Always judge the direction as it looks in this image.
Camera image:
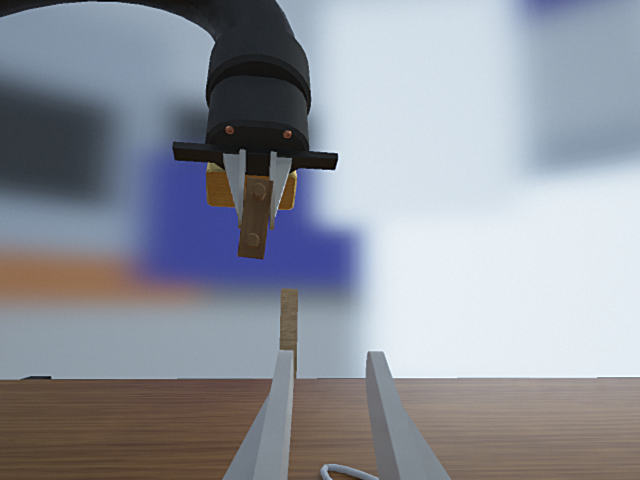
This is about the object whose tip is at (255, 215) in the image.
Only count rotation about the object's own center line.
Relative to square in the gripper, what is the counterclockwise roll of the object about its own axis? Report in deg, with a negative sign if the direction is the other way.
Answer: -5

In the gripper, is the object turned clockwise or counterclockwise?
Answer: clockwise
